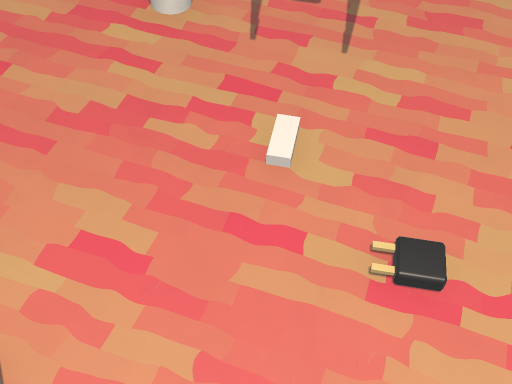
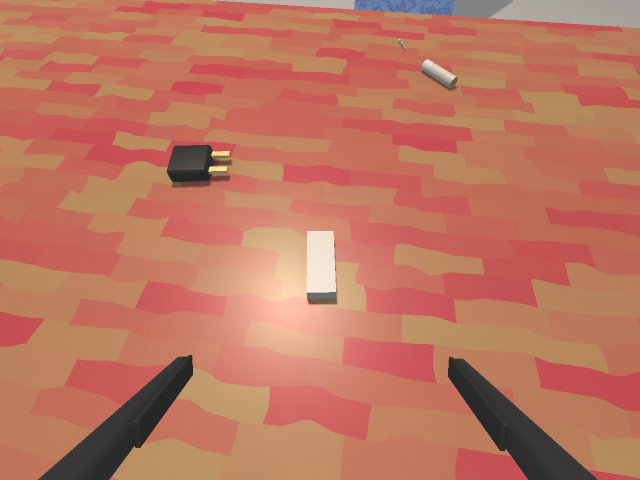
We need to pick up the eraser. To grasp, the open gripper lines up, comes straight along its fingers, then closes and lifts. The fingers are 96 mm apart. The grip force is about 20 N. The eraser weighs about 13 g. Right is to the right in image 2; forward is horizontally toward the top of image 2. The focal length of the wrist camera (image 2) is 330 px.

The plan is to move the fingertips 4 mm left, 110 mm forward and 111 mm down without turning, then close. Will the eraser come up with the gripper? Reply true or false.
true
